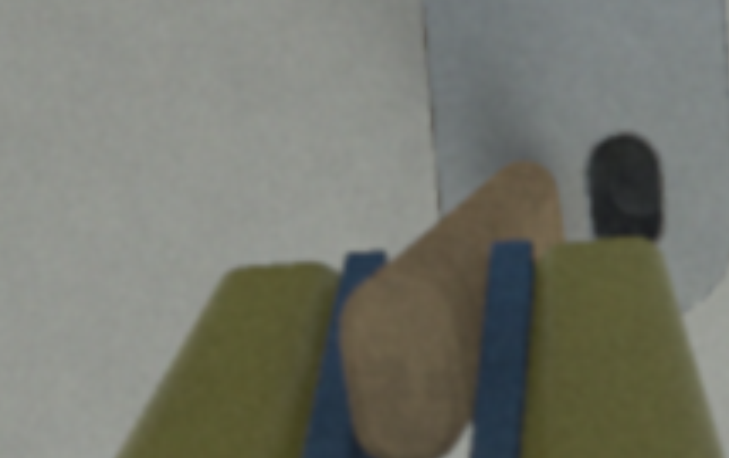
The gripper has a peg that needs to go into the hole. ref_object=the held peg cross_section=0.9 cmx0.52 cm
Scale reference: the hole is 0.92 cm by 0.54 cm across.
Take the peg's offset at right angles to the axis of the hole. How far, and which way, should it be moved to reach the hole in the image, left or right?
7 mm right
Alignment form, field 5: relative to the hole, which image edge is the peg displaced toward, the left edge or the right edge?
Left edge
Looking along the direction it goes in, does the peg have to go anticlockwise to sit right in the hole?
No
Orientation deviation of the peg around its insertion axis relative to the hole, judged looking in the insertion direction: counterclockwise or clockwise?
counterclockwise
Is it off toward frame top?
No
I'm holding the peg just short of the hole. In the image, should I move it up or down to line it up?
up
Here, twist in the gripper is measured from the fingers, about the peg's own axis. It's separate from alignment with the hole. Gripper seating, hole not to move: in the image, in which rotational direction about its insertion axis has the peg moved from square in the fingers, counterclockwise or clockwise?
Counterclockwise
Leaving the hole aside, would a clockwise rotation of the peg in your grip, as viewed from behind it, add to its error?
No
